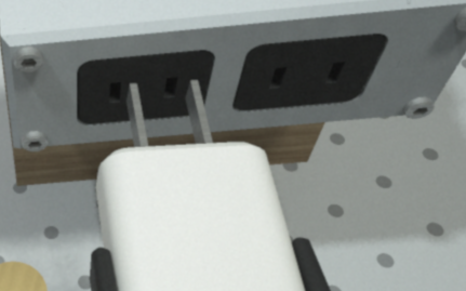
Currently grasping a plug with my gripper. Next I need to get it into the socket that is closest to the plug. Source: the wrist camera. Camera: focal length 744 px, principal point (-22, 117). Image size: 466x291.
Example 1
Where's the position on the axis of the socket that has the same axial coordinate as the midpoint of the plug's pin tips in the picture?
(148, 116)
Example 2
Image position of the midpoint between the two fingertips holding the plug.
(195, 257)
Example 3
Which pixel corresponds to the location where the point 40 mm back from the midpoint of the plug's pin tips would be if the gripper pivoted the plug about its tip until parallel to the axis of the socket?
(201, 260)
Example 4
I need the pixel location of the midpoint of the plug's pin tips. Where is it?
(161, 89)
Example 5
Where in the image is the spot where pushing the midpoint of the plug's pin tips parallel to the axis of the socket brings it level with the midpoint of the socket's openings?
(154, 62)
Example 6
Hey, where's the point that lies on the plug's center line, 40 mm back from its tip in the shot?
(197, 265)
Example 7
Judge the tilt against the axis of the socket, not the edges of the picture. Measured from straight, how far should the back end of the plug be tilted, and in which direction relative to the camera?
3°, toward the camera
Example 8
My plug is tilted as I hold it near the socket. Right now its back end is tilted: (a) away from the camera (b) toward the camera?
a
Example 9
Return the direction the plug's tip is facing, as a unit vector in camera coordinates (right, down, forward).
[-0.03, -0.83, 0.56]
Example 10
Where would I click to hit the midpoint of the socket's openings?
(142, 90)
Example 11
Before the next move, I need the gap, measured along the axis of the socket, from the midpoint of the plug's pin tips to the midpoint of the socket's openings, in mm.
7.6 mm
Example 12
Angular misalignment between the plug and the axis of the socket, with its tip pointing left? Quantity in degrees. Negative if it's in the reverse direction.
-1
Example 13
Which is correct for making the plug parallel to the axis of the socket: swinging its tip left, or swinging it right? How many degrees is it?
left, 1 deg
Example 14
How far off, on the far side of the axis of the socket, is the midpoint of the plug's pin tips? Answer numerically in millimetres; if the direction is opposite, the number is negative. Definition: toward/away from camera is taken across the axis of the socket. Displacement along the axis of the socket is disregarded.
-8.7
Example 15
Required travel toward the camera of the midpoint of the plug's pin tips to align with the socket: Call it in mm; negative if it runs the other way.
-8.7
